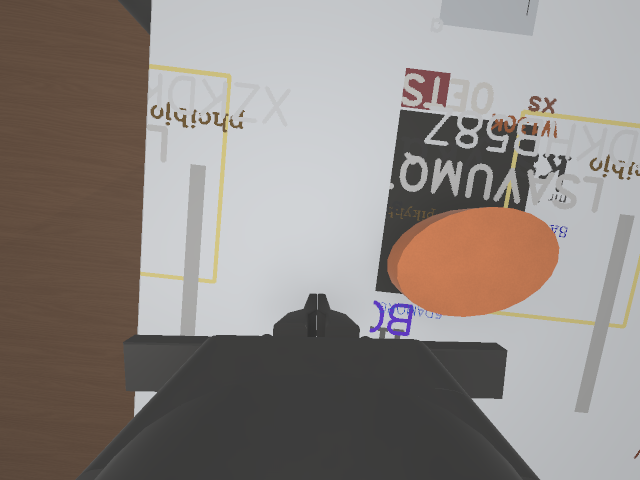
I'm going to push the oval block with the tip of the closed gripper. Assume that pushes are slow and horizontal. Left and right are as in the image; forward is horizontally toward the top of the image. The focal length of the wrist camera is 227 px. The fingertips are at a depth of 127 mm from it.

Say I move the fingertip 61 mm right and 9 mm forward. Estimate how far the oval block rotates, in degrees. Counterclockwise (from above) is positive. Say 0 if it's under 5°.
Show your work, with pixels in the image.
The push goes from [316, 313] to [426, 297].
In the image, it goes mostly right.
The center of mass is at [467, 260].
The push's line passes below the center of mass.
Pushing right, below the center of mass, turns it counterclockwise.
Answer: 7
